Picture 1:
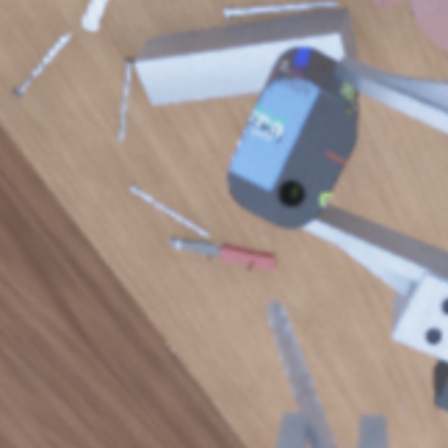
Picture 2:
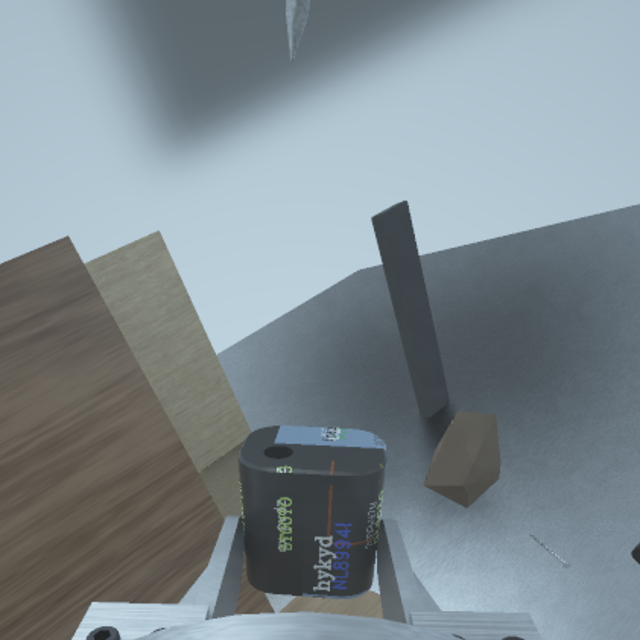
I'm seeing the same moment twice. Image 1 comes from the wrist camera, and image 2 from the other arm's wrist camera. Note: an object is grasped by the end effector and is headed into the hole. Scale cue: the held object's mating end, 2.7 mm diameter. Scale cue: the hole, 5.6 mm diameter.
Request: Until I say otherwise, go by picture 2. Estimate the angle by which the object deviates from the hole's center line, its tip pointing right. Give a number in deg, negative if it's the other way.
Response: -9
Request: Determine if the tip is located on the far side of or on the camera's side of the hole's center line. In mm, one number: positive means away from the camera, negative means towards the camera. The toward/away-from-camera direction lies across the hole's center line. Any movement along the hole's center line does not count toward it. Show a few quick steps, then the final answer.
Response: Picture 2: tip at [291, 60], hole at [278, 452]
Picture 1: tip at [271, 301], hole at [291, 193]
Let g be the gap along the axis, d the offset away from picture 2's camera, and s the offset to the right in picture 2
s ≈ 2.8 mm
In picture 2 it looks 48.5 mm out along the axis: 0.9 g + 0.43 d - 0.01 s = 48.5
In picture 1 it looks 0.5 mm across the axis (right is positive): -0.99 d + 0.1 s = 0.5
Solving: g = 54.0 mm, d = -0.2 mm
Final answer: -0.2
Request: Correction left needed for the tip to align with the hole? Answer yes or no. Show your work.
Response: Tip at [291, 60], hole at [278, 452]
Gap along the axis ≈ 53.7 mm
Pushed straight in, it lands at [293, 452]
Its miss has a component of 14.9 px right
Scale that way ≈ 5.31 px/mm
Offset = 14.9 / 5.31 = 2.8 mm
Final answer: Yes
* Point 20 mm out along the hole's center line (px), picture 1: [283, 232]
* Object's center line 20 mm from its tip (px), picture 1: [290, 354]
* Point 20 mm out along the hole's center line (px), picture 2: [275, 340]
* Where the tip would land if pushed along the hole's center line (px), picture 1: [297, 181]
